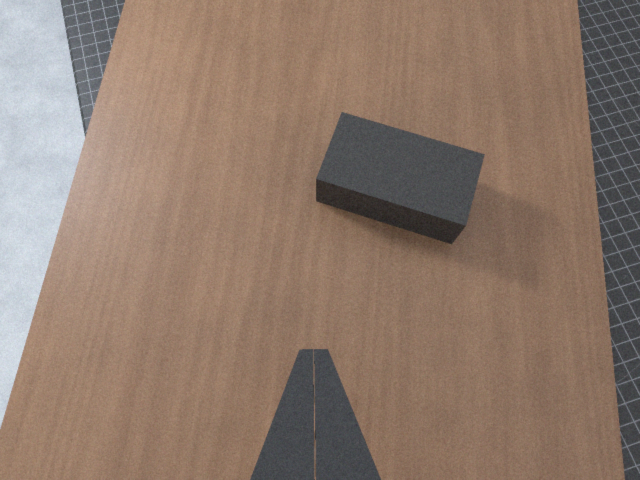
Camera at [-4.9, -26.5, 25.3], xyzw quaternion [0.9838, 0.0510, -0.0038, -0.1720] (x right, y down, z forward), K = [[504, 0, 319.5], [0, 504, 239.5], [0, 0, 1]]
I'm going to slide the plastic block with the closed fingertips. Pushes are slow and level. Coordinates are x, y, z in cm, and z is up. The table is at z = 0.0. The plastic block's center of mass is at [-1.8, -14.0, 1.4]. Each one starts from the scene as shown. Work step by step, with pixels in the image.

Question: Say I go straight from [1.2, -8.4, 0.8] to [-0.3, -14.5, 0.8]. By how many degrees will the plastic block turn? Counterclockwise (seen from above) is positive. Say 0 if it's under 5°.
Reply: Center of mass: [397, 178]
Path: [451, 99] to [423, 194]
Looking along the push, its line passes 1.6 cm left of the center of mass.
Pushing on the left turns it clockwise.
Answer: -46

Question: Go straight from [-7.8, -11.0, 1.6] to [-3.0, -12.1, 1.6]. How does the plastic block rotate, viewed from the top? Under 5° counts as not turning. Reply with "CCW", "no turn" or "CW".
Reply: Center of mass: [397, 178]
Path: [290, 116] to [376, 142]
Looking along the push, its line passes 1.6 cm left of the center of mass.
Pushing on the left turns it clockwise.
Answer: CW

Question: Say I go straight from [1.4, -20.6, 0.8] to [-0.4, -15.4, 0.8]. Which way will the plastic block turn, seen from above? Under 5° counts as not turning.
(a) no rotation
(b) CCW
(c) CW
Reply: Center of mass: [397, 178]
Path: [453, 308] to [420, 209]
Looking along the push, its line passes 0.9 cm right of the center of mass.
Pushing on the right turns it counterclockwise.
Answer: b

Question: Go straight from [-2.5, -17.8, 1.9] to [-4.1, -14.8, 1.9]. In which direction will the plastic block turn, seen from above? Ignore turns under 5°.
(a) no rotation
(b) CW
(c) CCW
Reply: Center of mass: [397, 178]
Path: [380, 240] to [352, 182]
Looking along the push, its line passes 2.4 cm left of the center of mass.
Pushing on the left turns it clockwise.
Answer: b

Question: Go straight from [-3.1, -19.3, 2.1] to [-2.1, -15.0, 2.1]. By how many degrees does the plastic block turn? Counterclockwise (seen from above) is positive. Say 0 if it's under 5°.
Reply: Center of mass: [397, 178]
Path: [367, 267] to [392, 189]
Looking along the push, its line passes 0.1 cm left of the center of mass.
That leaves almost no lever to turn it.
Answer: 0

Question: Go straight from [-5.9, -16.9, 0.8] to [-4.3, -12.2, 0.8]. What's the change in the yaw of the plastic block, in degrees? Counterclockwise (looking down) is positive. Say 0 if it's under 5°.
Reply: Center of mass: [397, 178]
Path: [314, 225] to [351, 149]
Looking along the push, its line passes 3.0 cm left of the center of mass.
Pushing on the left turns it clockwise.
Answer: -39
